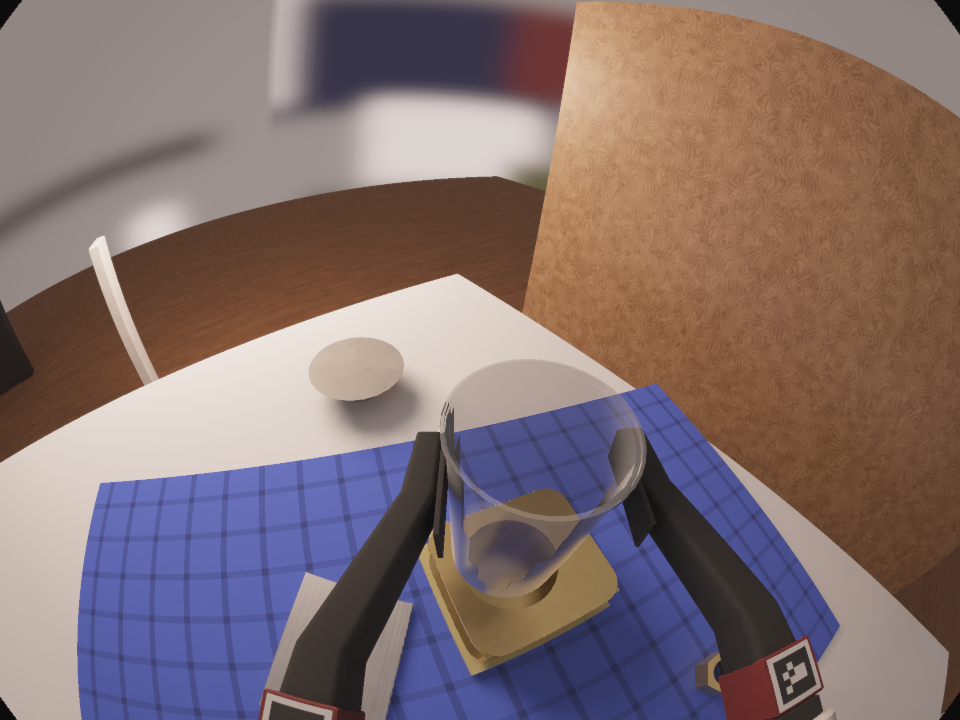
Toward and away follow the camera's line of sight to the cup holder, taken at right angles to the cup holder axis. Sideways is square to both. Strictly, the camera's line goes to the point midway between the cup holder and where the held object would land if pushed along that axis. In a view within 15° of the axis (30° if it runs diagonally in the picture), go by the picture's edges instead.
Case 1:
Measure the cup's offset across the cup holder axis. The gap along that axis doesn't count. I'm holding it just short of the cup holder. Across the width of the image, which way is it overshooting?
To the left.

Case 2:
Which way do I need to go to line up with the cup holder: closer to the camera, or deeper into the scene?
Deeper into the scene.

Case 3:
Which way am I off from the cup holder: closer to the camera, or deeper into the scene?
Closer to the camera.

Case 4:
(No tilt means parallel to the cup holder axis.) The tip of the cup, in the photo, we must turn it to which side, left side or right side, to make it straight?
left

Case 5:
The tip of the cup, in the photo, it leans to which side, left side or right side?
right

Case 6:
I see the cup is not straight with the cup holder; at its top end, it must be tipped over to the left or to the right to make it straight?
It must be tipped to the right.
